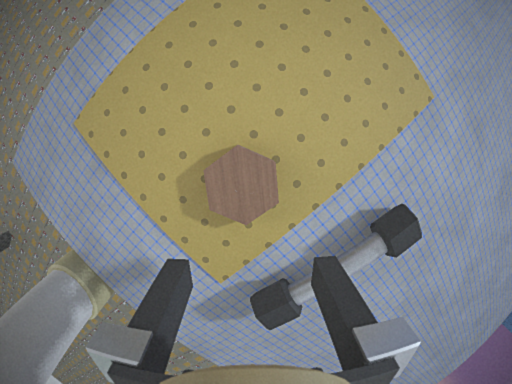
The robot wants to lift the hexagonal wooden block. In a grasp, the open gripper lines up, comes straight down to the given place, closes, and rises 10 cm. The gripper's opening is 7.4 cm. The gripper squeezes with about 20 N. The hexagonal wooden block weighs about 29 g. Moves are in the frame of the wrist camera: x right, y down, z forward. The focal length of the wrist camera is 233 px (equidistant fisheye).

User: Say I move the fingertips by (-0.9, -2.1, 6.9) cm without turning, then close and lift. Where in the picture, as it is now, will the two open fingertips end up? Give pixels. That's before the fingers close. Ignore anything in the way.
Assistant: (201, 223) and (284, 222)

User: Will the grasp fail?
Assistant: Yes.
